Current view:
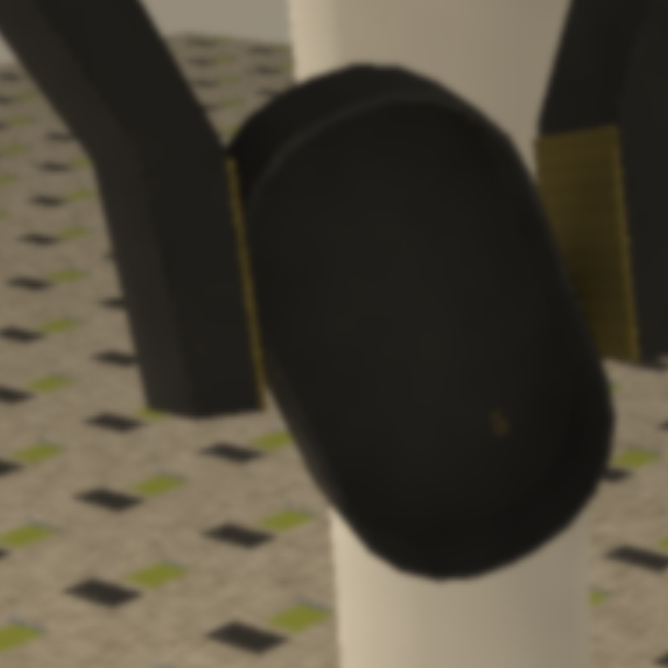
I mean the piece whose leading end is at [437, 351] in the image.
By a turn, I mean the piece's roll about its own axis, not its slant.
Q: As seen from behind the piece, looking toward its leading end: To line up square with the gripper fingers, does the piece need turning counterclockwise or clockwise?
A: Counterclockwise
